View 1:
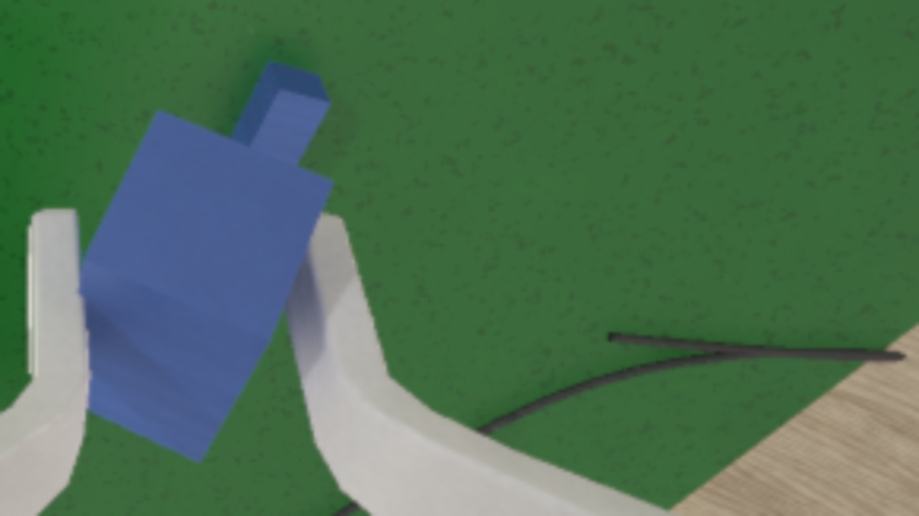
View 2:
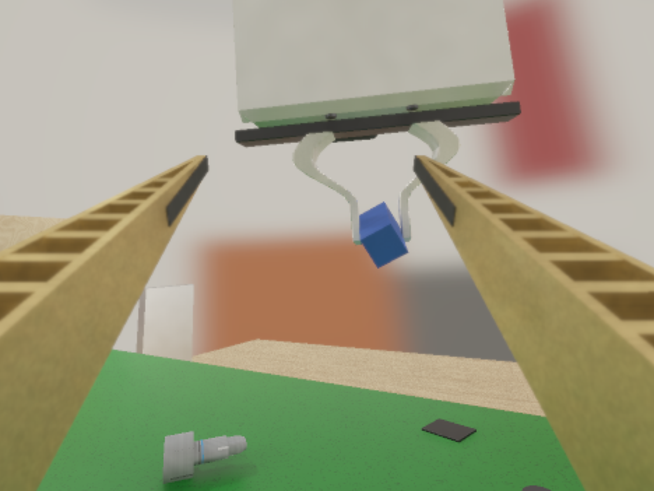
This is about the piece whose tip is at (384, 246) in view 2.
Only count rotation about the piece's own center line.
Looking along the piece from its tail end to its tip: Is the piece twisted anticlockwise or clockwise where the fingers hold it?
Clockwise
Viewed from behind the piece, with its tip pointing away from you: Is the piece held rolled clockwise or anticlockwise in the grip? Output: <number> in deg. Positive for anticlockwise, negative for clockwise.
-26
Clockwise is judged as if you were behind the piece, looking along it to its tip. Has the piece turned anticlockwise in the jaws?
No
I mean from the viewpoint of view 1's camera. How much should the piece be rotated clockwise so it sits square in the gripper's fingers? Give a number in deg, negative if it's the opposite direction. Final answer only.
-26
